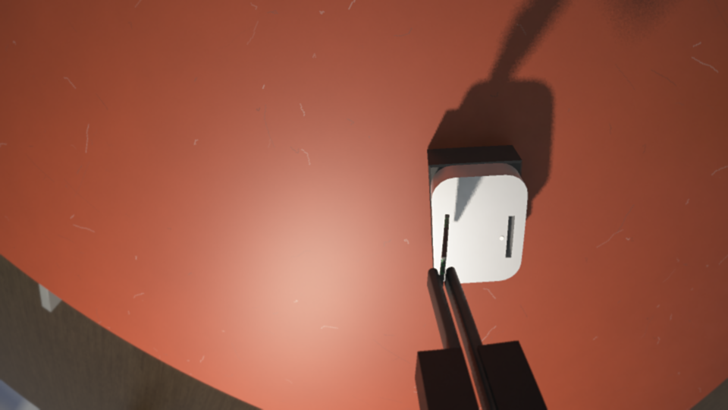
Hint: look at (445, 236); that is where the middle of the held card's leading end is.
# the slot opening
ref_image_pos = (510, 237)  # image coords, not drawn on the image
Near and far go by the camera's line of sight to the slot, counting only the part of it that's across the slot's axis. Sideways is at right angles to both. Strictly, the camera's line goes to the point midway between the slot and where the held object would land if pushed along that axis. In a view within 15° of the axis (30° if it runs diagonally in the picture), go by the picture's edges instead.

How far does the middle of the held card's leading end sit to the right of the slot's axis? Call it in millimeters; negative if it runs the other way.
-30.5
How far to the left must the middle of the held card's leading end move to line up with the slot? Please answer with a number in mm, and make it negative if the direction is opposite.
-30.5
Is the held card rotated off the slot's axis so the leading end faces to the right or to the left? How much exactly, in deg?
6.1° right
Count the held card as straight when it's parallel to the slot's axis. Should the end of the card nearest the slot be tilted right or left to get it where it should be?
left
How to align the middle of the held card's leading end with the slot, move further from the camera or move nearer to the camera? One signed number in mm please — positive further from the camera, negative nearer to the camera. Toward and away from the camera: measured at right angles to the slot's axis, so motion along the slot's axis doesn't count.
+18.9
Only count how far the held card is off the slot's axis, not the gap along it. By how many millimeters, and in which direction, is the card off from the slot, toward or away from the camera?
18.9 mm toward the camera
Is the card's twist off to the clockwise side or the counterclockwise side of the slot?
clockwise
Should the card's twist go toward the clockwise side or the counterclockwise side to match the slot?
counterclockwise
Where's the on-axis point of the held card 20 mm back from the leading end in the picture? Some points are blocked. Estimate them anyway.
(443, 262)
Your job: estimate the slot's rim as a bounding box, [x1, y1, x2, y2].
[505, 215, 515, 257]
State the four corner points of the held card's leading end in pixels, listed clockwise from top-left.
(445, 213), (449, 214), (445, 257), (441, 256)
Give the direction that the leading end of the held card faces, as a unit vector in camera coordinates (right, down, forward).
[0.22, -0.49, 0.84]
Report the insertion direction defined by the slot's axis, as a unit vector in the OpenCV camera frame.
[0.12, -0.48, 0.87]
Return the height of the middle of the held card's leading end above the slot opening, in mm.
12.9
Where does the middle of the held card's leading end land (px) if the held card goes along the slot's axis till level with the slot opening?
(443, 221)
